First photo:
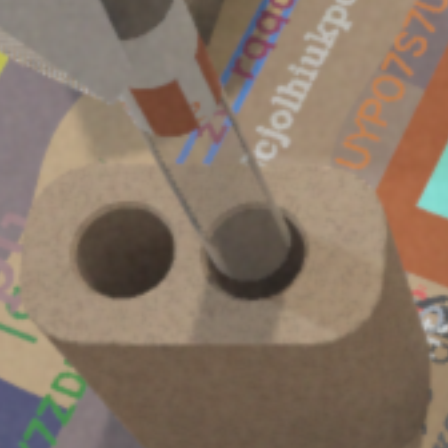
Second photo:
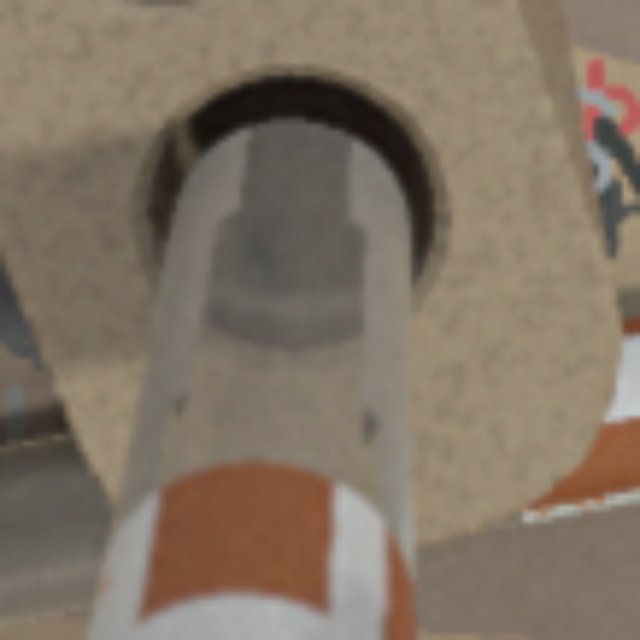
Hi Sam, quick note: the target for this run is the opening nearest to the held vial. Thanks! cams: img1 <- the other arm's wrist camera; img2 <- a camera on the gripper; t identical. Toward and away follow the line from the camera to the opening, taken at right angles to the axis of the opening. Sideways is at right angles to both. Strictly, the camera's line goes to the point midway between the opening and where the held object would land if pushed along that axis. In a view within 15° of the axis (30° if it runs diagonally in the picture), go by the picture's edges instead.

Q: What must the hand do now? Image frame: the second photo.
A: It's lined up and straight, so slide it straight in.
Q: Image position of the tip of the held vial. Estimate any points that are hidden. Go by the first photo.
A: (251, 245)
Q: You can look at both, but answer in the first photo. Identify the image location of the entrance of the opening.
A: (254, 252)
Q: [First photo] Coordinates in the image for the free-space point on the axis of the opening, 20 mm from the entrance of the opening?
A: (226, 198)
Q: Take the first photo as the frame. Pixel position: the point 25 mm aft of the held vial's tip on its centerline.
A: (215, 176)
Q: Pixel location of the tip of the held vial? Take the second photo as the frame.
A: (291, 230)
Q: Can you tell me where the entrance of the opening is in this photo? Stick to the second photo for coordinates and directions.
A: (291, 219)
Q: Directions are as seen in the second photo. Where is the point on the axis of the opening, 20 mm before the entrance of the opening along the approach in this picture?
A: (279, 342)
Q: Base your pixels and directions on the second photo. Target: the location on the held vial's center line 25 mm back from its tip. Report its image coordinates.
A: (276, 391)
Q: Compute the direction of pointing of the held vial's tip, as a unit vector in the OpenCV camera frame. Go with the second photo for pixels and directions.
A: [0.04, -0.39, 0.92]
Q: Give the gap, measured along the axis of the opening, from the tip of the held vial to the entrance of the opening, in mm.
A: 2.2
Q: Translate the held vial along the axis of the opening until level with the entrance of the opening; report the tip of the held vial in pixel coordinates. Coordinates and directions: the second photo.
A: (292, 217)
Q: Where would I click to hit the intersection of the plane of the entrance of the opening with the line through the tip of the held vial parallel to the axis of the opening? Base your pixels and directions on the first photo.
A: (254, 251)
